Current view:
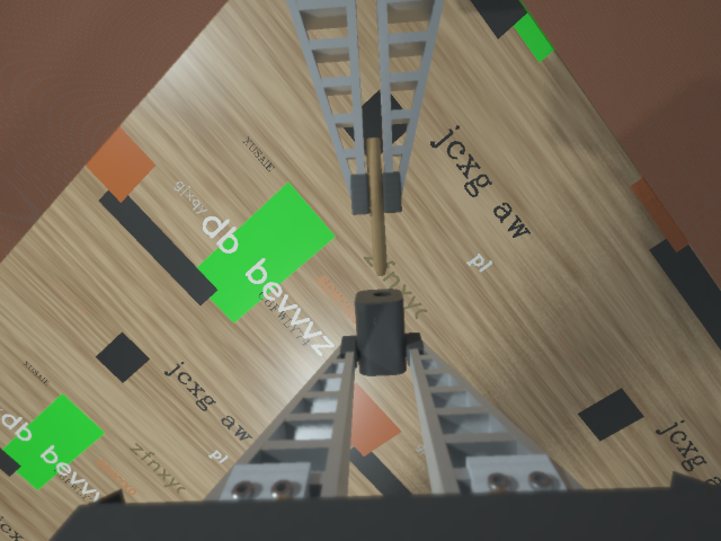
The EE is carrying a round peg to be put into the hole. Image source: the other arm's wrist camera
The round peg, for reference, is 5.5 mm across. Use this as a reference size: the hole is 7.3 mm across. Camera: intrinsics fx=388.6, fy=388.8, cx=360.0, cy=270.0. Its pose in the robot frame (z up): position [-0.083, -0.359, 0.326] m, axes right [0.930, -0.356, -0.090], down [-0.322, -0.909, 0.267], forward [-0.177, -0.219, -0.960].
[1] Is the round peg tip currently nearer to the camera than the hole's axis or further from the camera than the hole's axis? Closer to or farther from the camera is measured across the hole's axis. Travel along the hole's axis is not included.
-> nearer
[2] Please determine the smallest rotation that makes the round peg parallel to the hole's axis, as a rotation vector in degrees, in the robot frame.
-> [1, 0, -1]
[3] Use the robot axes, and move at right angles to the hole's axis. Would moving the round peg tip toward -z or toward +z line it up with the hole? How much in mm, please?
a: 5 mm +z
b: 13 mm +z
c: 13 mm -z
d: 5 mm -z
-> d
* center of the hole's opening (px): (382, 294)
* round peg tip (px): (381, 275)
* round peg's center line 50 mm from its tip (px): (373, 145)
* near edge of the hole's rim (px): (382, 296)
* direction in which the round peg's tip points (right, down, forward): [0.07, 0.98, 0.17]
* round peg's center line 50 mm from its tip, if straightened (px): (374, 145)
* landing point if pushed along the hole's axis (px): (382, 296)
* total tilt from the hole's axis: 1 degree
